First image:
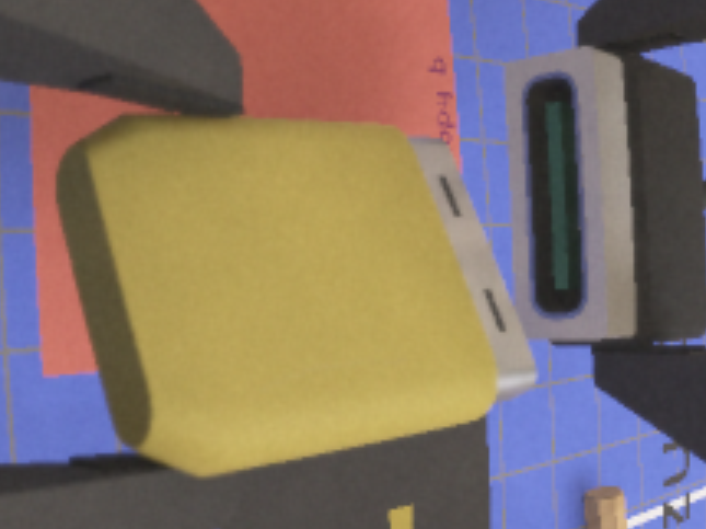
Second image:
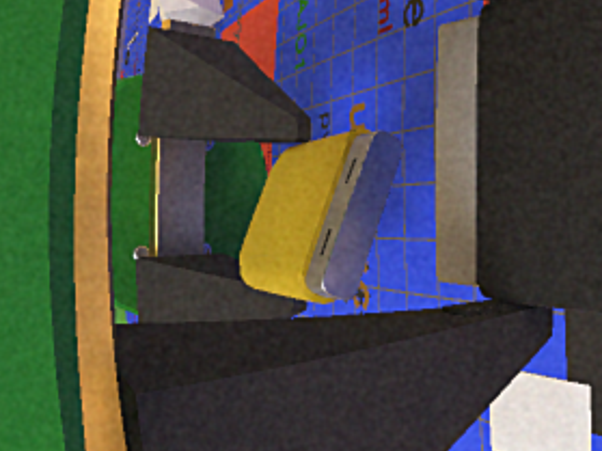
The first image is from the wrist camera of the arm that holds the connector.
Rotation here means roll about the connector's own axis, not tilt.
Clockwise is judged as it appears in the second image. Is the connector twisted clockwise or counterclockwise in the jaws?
Clockwise

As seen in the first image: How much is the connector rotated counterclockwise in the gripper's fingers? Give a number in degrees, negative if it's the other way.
23
